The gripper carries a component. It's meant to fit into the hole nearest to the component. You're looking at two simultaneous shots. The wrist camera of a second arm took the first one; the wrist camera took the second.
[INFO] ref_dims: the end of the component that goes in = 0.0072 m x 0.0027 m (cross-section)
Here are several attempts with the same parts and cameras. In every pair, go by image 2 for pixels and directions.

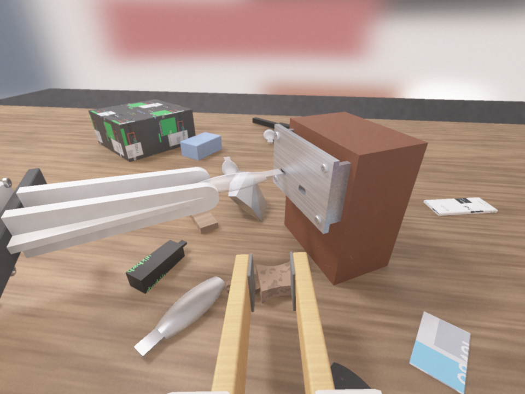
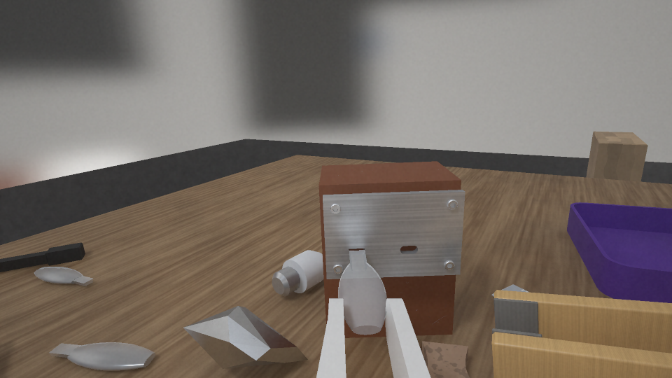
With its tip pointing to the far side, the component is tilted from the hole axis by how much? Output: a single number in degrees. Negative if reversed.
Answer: 0
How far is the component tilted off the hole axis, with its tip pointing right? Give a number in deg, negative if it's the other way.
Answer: 0
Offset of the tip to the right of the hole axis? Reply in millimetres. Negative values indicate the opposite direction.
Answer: 0.0

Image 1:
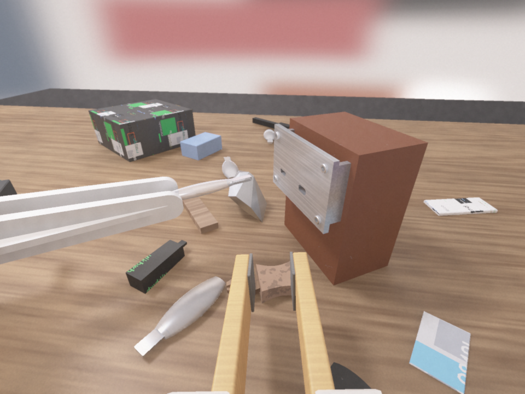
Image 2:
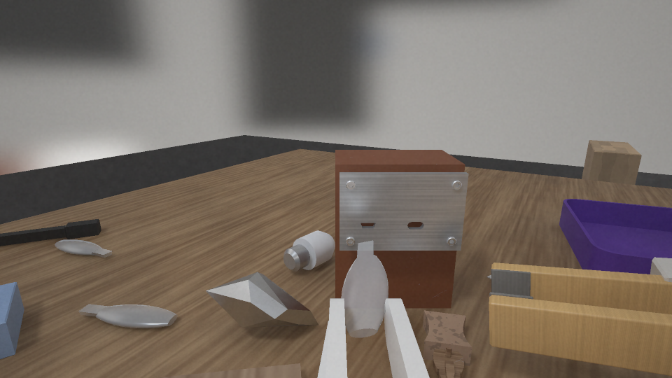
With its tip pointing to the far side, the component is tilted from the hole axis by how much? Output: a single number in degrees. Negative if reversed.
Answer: -5
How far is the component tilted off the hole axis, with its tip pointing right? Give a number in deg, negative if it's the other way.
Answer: 7
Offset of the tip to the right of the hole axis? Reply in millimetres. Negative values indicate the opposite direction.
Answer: -2.5

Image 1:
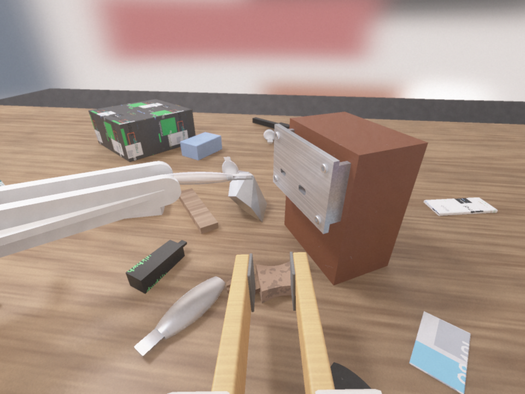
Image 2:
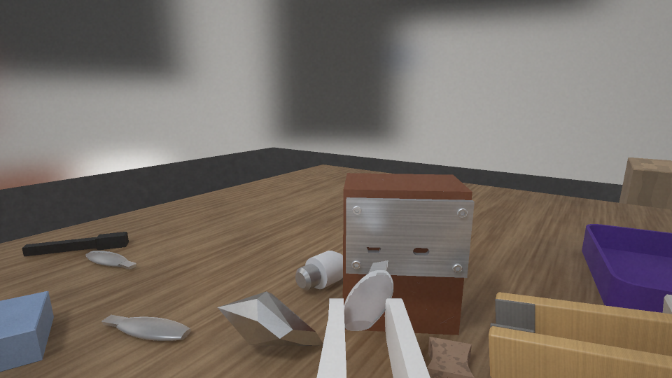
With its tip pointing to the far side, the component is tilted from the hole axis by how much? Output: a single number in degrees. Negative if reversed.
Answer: 6
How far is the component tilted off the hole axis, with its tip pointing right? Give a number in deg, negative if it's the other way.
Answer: 10
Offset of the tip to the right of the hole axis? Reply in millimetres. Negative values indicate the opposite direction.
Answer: 3.0

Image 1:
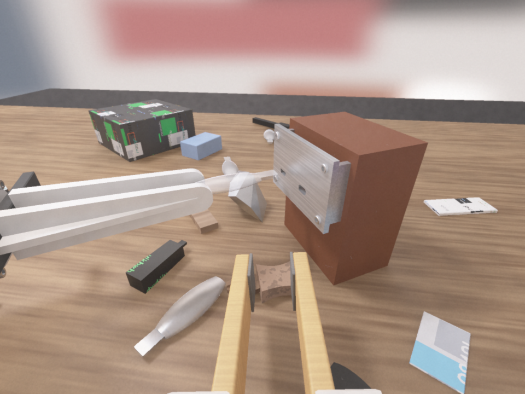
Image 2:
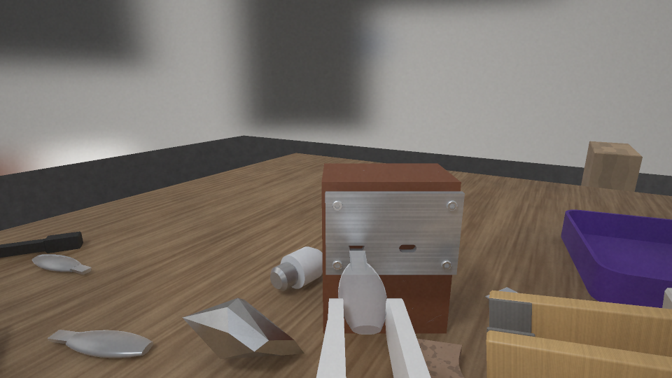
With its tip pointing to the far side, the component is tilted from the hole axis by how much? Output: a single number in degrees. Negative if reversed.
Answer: 0
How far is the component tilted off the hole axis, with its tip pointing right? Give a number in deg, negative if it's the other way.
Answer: 0
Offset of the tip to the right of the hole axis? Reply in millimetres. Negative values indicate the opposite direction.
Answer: 0.0
